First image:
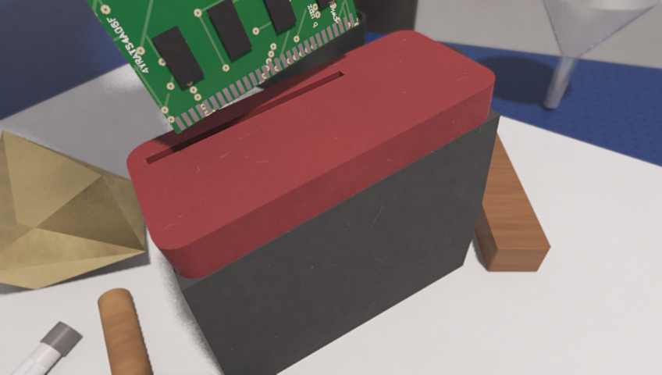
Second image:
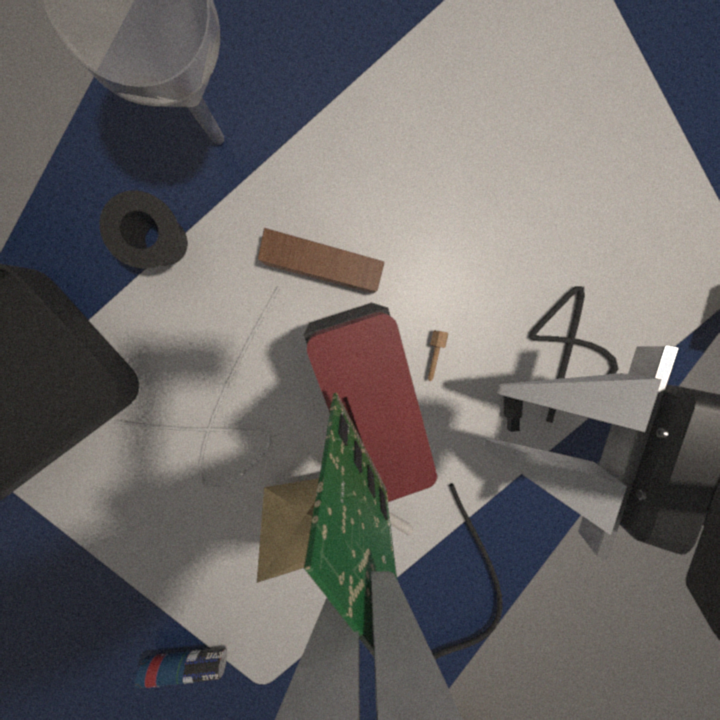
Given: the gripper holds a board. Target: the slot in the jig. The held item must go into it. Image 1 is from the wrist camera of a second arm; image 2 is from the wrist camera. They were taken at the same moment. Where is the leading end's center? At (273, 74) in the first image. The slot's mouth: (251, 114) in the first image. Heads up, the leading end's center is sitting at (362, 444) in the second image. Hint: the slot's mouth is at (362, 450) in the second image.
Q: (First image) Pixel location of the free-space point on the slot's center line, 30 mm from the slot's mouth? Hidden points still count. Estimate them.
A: (214, 9)
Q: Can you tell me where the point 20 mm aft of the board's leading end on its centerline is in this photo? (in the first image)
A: (241, 0)
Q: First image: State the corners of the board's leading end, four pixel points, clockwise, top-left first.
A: (179, 130), (353, 25), (356, 25), (181, 132)
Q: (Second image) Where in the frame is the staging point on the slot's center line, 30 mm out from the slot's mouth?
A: (372, 493)
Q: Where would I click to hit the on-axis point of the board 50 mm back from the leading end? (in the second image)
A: (364, 559)
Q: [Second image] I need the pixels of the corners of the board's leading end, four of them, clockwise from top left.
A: (334, 395), (337, 393), (385, 487), (382, 488)
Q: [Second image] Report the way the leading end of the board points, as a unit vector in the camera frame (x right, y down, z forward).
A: [-0.01, -0.38, 0.92]
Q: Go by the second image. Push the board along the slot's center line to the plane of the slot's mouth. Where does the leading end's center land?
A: (359, 434)
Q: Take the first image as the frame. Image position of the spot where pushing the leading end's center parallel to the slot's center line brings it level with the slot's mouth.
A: (281, 103)
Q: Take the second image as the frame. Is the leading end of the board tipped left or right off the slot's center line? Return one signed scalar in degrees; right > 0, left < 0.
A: 7.8
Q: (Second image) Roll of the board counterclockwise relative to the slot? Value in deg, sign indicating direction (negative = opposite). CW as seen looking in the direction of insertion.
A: 6.3
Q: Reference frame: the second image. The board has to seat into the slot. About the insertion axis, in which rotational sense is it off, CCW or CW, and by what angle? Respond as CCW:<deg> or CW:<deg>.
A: CCW:6.3
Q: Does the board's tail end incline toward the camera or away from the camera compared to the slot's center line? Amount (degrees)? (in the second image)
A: Away, 6.1°
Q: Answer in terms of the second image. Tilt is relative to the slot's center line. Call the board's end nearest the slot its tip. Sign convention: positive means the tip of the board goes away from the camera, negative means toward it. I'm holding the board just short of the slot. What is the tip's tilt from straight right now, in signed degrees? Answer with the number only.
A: -6.1
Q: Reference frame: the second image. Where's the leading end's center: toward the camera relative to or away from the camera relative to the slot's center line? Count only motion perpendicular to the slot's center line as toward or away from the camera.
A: Toward
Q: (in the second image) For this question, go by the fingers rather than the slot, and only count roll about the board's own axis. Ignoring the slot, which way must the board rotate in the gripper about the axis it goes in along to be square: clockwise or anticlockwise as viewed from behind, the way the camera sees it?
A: clockwise
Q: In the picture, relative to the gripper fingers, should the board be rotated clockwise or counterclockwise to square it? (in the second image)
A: It should be rotated clockwise.
